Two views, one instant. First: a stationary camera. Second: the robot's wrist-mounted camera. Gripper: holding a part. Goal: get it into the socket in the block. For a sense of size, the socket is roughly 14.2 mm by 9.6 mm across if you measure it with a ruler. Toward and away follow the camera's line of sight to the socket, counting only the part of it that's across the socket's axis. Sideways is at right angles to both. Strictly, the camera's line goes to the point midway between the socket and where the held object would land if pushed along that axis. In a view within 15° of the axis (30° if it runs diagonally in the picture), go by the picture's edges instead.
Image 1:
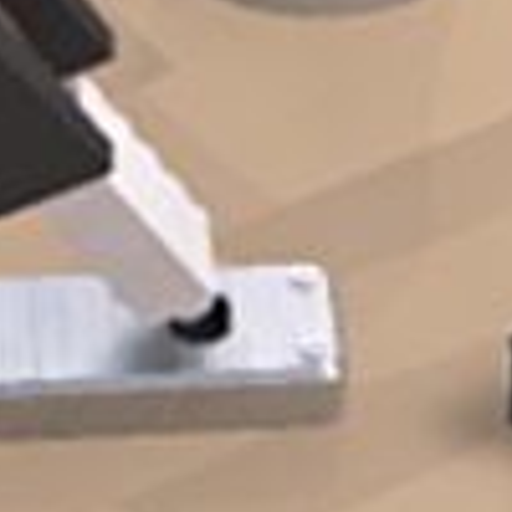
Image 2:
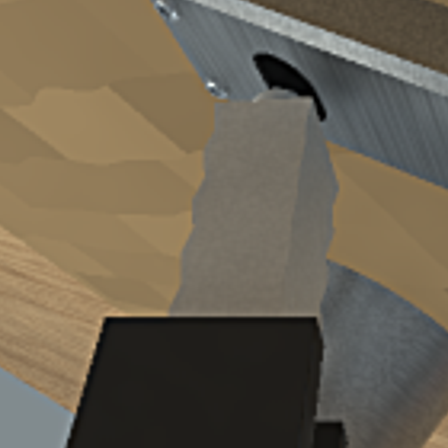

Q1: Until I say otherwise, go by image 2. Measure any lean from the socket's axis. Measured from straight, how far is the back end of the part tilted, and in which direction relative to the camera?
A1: 26°, toward the camera
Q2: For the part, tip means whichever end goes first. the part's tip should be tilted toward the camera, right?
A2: yes
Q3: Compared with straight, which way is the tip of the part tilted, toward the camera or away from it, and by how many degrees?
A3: Away from the camera, 26°
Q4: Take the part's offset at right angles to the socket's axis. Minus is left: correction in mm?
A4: -2 mm
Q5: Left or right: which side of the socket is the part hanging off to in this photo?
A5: right
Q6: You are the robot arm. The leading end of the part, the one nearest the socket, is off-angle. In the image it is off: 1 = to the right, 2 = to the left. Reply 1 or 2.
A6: 2
